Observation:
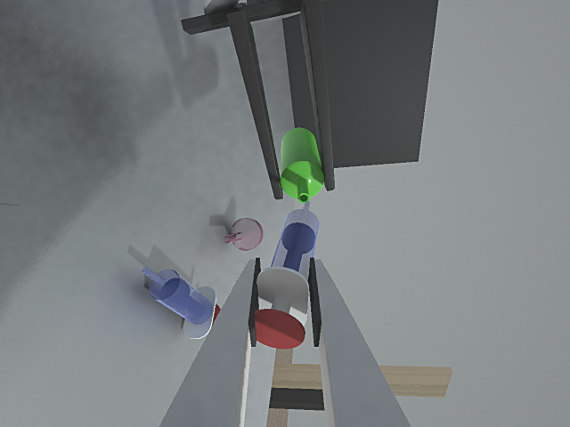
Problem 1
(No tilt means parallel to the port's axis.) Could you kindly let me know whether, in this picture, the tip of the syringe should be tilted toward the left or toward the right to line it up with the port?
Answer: The tip should be tilted toward the left.
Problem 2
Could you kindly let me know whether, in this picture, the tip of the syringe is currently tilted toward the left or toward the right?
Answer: The tip is tilted toward the right.
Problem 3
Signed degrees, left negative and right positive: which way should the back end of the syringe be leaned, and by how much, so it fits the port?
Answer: +11°
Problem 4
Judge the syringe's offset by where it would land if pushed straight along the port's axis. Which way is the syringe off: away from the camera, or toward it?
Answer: away
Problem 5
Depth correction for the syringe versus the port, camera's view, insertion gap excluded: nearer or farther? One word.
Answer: nearer
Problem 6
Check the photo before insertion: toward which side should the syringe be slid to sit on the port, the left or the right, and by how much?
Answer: The left, 2 mm
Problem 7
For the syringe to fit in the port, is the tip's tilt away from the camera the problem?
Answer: Yes
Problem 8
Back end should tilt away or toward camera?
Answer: away
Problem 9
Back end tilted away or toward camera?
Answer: toward
